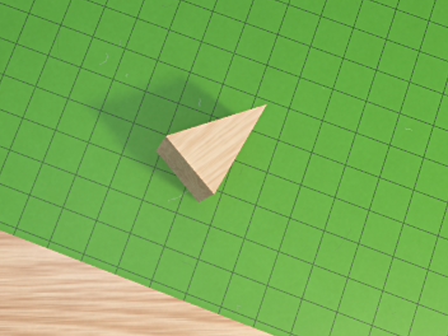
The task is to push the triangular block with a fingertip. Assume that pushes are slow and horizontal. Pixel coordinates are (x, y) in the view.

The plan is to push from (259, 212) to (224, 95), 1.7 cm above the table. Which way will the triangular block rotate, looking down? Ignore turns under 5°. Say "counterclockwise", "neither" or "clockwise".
counterclockwise
